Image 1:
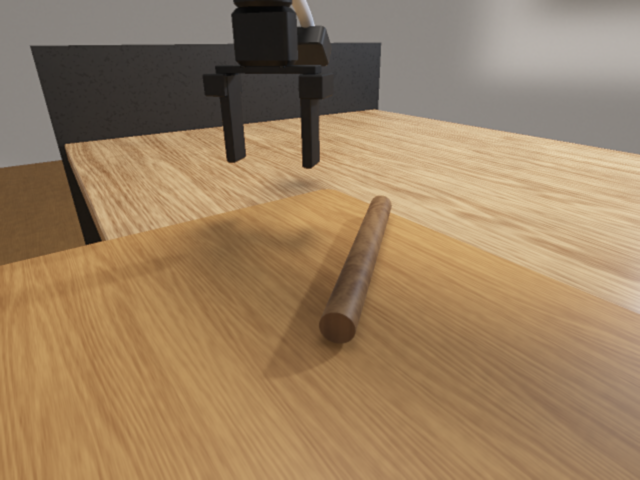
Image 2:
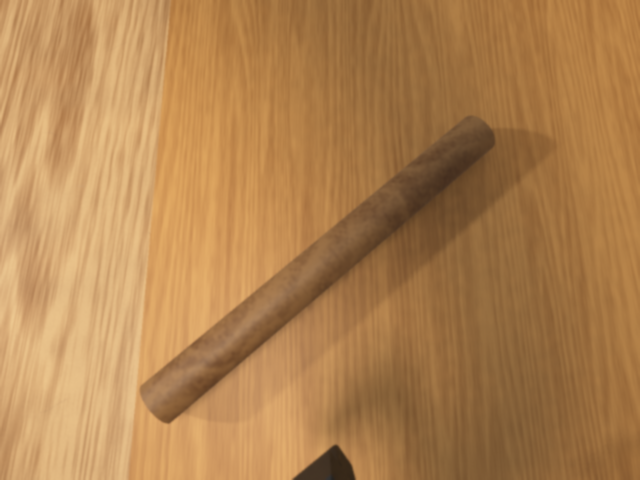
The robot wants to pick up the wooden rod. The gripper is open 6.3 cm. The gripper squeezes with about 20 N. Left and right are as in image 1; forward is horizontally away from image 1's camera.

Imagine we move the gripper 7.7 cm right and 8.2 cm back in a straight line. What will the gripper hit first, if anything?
Nothing
